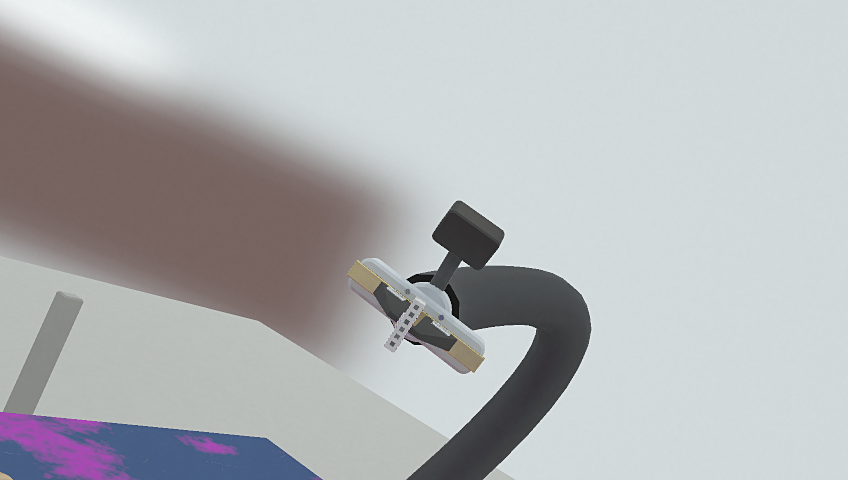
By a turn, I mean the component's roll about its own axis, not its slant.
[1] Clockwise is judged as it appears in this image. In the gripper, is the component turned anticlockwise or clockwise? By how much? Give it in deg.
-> 4° anticlockwise
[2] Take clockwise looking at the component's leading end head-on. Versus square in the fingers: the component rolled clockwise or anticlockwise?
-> Anticlockwise
